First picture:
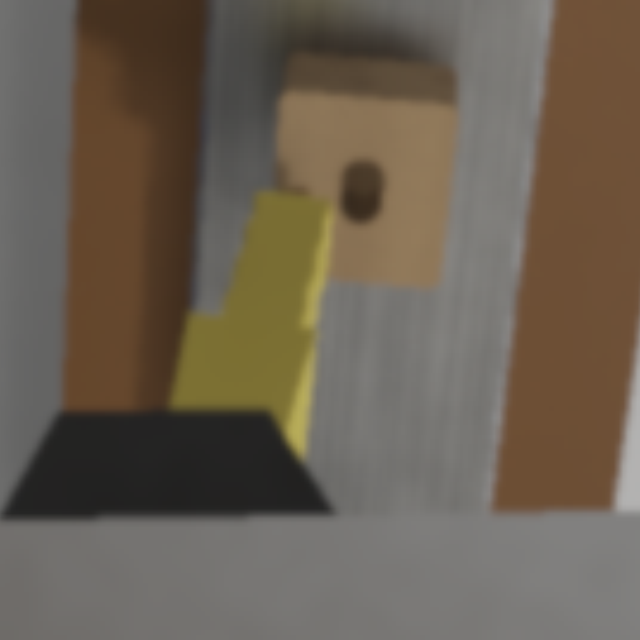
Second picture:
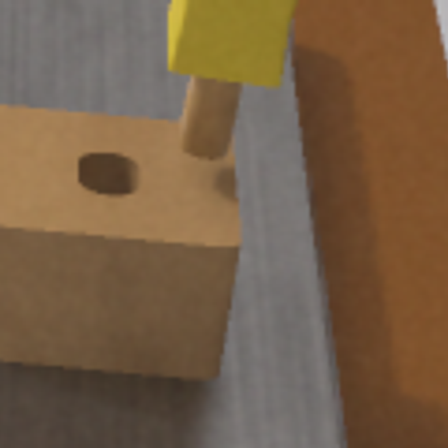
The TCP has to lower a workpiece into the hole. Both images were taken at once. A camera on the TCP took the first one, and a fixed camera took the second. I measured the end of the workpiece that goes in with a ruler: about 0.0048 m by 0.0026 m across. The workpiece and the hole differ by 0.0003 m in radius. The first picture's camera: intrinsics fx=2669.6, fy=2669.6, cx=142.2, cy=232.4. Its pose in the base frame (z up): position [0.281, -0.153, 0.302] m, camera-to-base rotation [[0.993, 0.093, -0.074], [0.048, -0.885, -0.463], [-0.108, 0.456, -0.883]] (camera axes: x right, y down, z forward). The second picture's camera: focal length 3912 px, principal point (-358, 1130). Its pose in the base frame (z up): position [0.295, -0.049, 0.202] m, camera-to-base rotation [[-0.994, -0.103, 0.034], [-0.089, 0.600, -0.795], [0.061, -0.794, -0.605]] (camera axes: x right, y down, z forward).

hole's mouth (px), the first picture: (361, 191)
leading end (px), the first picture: (296, 212)
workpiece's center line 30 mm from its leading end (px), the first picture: (247, 400)
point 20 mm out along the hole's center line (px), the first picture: (351, 319)
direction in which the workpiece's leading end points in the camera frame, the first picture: [0.16, -0.42, 0.89]
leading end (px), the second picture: (203, 140)
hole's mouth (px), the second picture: (108, 173)
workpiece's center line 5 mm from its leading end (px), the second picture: (223, 49)
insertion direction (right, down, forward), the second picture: [-0.06, 0.79, 0.61]
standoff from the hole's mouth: 1.7 mm
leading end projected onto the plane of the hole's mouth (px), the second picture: (199, 171)
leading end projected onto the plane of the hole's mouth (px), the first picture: (298, 202)
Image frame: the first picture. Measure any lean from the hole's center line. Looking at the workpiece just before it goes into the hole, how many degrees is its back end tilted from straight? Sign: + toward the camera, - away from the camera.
+2°
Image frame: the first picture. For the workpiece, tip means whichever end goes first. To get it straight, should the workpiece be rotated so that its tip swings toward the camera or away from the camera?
Toward the camera
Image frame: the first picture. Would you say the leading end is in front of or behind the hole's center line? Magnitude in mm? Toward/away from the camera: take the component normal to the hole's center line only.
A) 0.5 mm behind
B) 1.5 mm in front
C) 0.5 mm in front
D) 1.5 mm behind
D
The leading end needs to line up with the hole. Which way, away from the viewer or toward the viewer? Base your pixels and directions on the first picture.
toward
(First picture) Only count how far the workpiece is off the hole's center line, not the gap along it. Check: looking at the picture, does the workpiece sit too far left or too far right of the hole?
Too far left
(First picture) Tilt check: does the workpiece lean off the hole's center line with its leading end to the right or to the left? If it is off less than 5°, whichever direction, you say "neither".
neither
